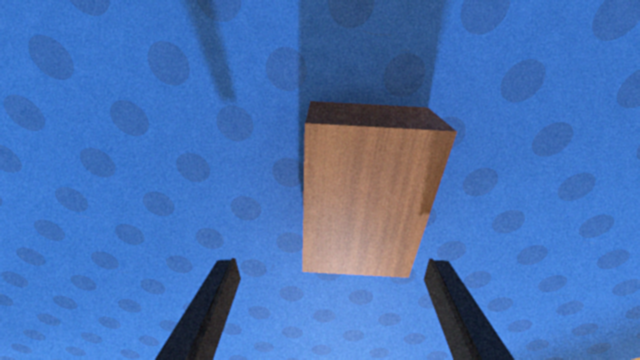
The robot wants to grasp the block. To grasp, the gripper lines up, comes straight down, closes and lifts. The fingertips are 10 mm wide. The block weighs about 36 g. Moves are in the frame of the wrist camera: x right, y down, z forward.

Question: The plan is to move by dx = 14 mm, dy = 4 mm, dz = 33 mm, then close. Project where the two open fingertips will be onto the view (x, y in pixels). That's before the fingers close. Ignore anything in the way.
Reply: [293, 251] and [427, 251]

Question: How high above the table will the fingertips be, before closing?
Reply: 10 mm

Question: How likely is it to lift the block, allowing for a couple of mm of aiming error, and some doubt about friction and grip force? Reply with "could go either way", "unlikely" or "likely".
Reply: could go either way

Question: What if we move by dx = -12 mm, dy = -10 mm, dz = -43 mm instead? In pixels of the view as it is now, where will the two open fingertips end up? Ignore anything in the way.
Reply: [73, 302] and [467, 305]

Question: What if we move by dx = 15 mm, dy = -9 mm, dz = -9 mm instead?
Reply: [281, 247] and [493, 248]

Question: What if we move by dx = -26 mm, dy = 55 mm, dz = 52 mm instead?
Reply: [219, 339] and [332, 341]

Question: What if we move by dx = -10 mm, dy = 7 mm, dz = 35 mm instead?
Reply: [241, 256] and [371, 257]

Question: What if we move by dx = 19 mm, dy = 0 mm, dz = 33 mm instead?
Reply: [303, 243] and [438, 243]
